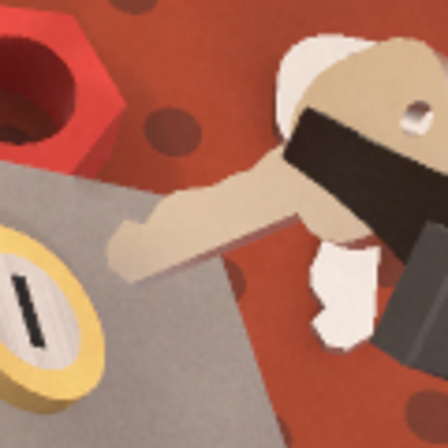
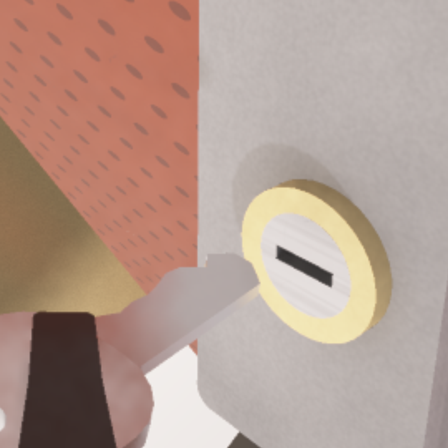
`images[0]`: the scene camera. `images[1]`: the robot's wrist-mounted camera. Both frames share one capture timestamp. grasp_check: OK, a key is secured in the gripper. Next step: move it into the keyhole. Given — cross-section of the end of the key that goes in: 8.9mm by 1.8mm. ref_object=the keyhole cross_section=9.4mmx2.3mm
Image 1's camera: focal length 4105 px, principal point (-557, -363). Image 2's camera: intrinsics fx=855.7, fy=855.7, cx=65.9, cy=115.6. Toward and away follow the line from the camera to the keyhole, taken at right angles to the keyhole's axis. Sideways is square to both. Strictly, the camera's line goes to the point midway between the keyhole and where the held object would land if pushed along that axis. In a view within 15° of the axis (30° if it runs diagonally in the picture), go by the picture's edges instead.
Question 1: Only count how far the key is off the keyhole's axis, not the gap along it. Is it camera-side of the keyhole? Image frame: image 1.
No.
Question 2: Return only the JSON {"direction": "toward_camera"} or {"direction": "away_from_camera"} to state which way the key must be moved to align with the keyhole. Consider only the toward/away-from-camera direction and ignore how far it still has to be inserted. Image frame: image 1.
{"direction": "toward_camera"}
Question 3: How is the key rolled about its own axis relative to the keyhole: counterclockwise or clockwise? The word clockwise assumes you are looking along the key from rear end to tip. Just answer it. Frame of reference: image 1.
clockwise
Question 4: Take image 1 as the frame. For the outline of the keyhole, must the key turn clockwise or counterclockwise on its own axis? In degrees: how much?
counterclockwise, 6.8 degrees
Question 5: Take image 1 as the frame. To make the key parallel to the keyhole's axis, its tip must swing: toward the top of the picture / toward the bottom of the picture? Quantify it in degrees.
down, 11.7 degrees
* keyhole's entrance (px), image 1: (28, 311)
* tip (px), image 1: (112, 258)
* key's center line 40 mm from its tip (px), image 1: (400, 134)
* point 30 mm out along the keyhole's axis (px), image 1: (204, 173)
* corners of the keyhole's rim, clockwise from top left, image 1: (9, 273), (24, 276), (46, 349), (31, 346)
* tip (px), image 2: (241, 264)
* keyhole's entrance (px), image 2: (303, 265)
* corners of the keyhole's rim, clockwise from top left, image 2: (276, 244), (333, 273), (332, 288), (276, 258)
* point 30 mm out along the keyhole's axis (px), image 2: (132, 363)
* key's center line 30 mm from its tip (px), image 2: (81, 367)
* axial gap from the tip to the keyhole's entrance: 11 mm
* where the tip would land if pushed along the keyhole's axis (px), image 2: (296, 234)
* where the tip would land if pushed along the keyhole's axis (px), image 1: (52, 305)
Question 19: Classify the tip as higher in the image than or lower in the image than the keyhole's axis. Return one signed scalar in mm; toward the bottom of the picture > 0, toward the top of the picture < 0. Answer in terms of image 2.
-4
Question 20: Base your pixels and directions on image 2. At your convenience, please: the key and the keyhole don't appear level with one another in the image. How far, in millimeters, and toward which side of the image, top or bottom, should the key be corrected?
Toward the bottom, 4 mm
